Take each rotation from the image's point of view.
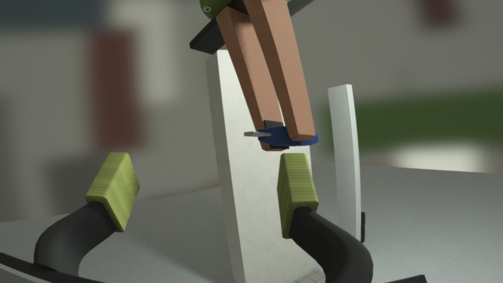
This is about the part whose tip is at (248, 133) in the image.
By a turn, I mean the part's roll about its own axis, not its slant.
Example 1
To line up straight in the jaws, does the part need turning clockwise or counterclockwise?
counterclockwise
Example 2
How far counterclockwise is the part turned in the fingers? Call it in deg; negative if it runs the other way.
-15.9
